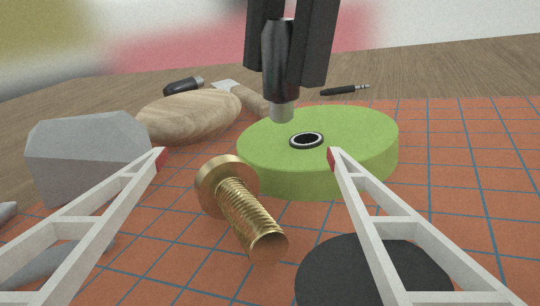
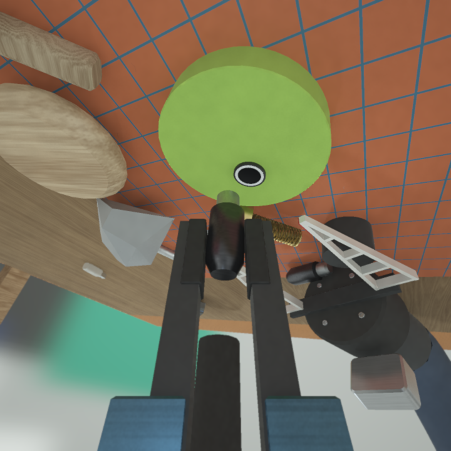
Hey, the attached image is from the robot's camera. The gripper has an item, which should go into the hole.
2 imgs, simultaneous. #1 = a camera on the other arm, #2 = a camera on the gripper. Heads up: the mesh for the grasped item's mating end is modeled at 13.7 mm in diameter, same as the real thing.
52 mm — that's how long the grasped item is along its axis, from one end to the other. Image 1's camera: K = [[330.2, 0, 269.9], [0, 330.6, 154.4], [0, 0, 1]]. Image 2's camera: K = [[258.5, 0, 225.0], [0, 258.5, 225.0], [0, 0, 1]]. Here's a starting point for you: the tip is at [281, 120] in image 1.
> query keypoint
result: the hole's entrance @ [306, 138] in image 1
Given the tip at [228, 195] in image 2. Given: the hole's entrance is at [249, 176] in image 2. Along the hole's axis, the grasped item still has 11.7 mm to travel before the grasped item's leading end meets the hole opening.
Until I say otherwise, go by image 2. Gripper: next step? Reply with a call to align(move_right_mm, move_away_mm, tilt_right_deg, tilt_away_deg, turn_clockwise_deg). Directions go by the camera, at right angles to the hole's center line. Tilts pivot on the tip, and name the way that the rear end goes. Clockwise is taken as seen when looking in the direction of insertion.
align(10.1, -7.7, -7, 5, 0)
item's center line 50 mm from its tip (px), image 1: [280, 24]
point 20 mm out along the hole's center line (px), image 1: [302, 104]
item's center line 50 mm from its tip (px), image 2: [223, 270]
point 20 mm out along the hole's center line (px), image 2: [244, 202]
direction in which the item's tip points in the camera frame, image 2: [0.05, -0.81, 0.59]
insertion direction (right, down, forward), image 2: [0.17, -0.83, 0.53]
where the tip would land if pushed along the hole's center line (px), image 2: [231, 181]
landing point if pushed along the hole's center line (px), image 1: [284, 139]

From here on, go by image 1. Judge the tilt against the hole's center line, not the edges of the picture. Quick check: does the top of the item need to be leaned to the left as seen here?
Yes.

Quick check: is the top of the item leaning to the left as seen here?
No.
